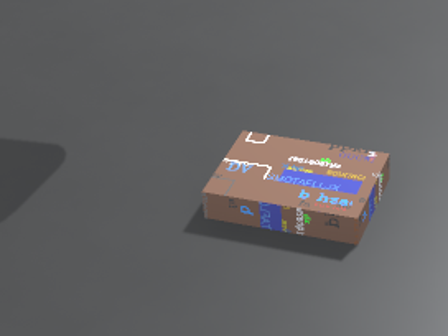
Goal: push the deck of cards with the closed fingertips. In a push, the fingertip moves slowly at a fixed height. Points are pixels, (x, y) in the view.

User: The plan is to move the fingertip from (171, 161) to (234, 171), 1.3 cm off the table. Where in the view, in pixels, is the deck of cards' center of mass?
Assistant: (298, 185)

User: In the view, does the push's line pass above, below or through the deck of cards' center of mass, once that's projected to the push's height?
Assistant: Through it

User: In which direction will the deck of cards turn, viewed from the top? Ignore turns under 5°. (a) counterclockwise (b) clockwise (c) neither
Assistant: c
